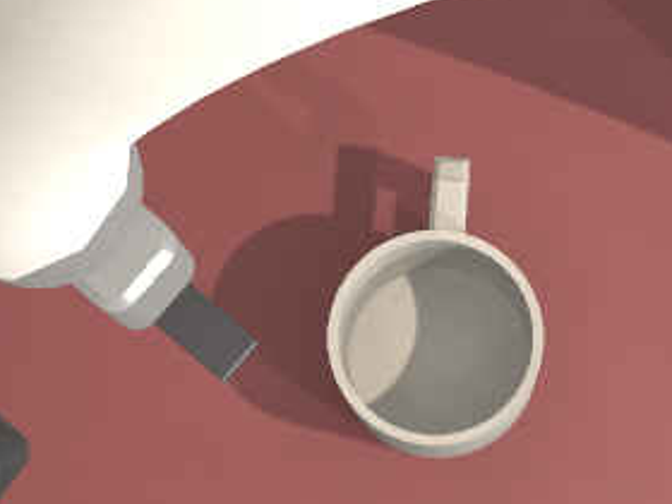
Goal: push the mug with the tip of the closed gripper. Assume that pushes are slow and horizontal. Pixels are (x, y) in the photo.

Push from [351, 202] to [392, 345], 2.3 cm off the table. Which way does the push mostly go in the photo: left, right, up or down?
down

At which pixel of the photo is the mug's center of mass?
[438, 333]

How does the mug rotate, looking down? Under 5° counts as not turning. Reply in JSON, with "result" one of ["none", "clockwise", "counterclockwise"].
{"result": "counterclockwise"}
